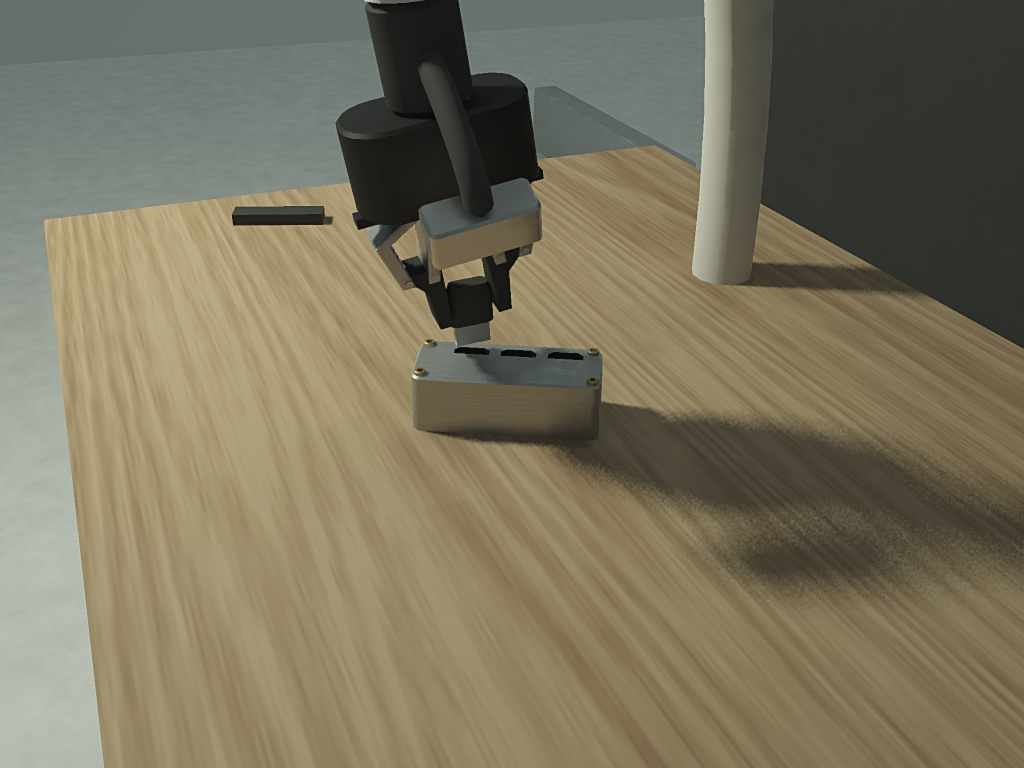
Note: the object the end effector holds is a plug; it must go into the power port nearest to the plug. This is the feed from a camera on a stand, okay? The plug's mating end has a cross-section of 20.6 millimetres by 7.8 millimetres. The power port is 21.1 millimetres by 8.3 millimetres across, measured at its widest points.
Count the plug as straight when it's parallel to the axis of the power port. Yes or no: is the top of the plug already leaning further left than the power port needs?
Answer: yes

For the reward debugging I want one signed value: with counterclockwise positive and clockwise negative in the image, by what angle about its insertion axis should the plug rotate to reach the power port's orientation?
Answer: -23°

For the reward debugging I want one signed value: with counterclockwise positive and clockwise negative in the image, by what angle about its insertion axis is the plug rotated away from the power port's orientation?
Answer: 23°
